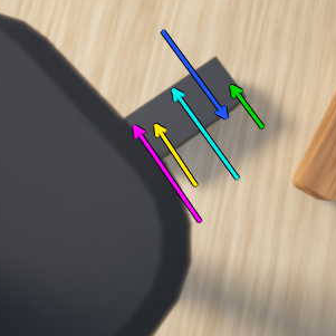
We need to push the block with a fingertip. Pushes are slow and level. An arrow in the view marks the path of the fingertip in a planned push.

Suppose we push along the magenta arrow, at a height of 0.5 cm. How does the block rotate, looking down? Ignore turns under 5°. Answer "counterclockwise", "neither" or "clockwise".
clockwise
